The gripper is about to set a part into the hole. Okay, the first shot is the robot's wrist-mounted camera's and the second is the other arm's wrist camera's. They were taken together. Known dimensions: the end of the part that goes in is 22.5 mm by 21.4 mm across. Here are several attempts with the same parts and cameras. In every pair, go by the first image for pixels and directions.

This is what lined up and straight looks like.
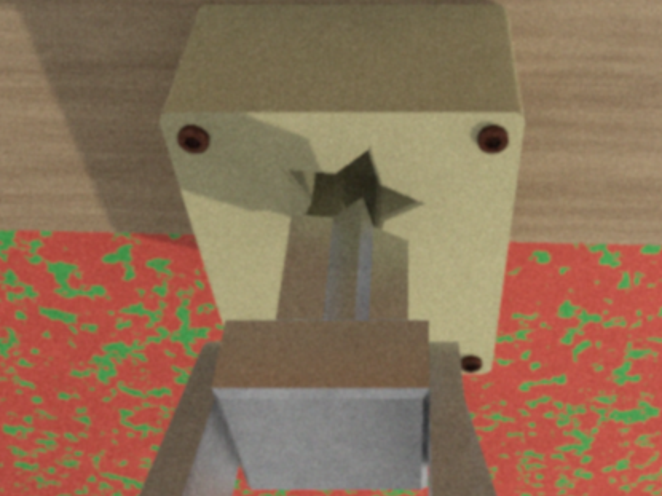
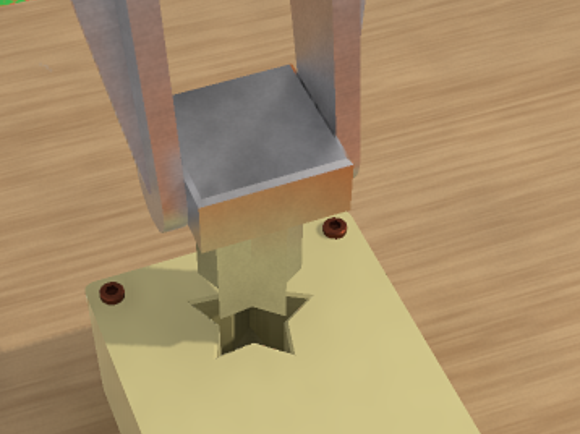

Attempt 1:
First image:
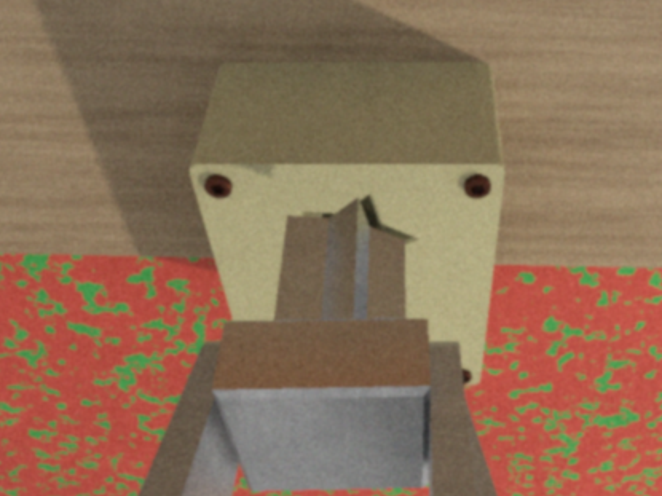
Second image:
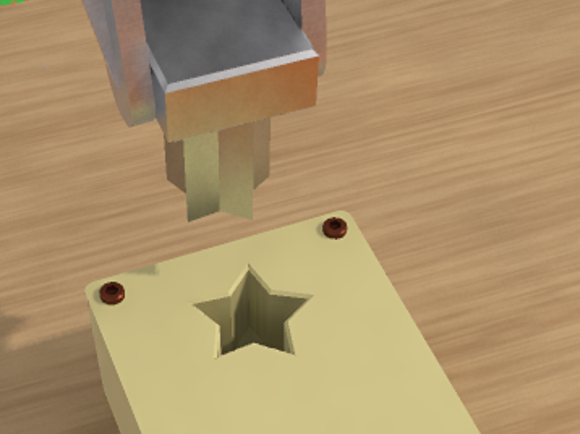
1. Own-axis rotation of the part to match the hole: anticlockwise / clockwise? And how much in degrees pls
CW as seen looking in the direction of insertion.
0°
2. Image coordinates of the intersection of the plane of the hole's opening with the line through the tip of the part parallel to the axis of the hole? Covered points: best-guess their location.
(348, 172)

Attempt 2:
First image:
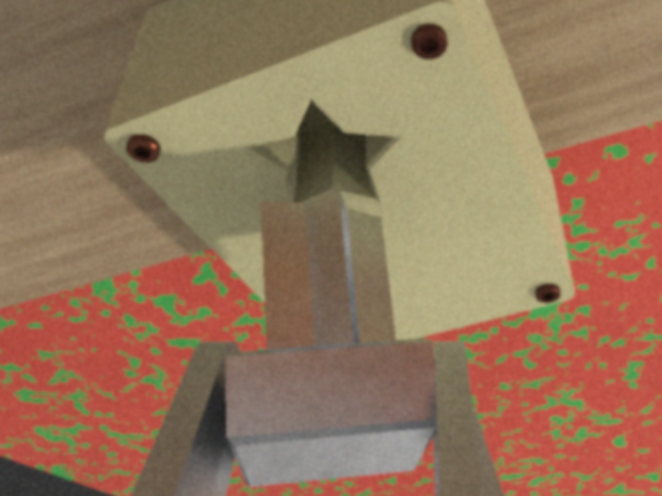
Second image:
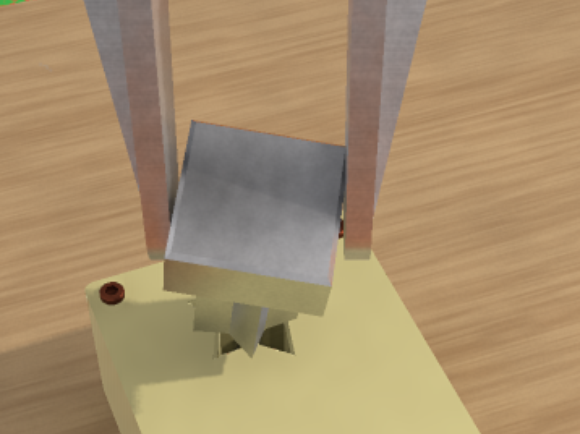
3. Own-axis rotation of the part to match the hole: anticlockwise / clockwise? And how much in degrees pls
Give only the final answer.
29° anticlockwise
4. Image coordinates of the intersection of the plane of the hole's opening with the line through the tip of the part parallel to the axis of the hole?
(319, 186)
